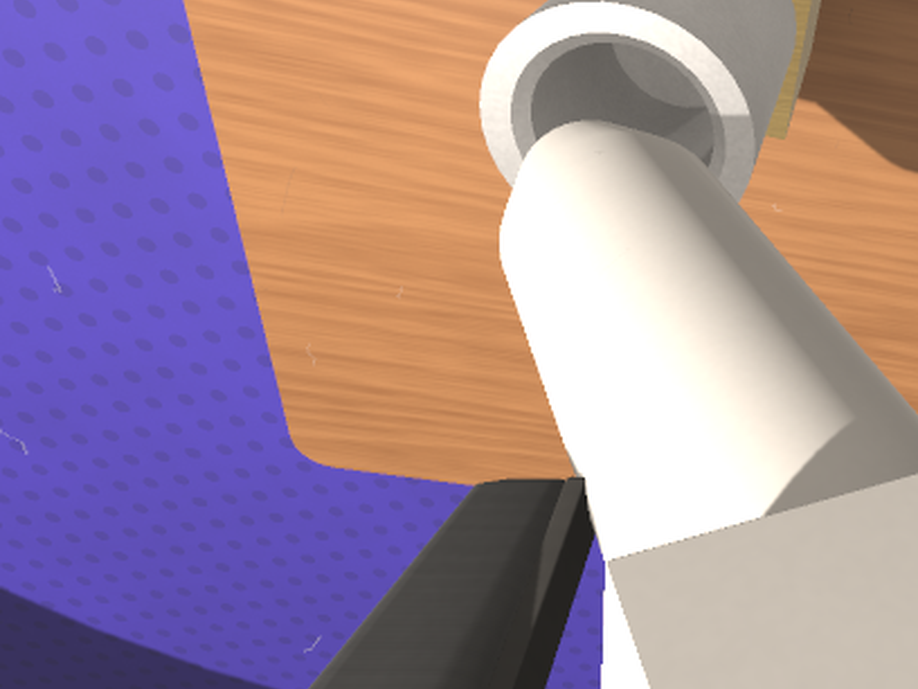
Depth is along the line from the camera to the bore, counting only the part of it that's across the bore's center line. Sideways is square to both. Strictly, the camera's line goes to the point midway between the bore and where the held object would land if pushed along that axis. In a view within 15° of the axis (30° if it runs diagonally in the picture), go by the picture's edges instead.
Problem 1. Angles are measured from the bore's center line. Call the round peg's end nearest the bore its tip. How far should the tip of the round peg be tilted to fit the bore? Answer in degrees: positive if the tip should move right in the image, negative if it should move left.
+23.7°
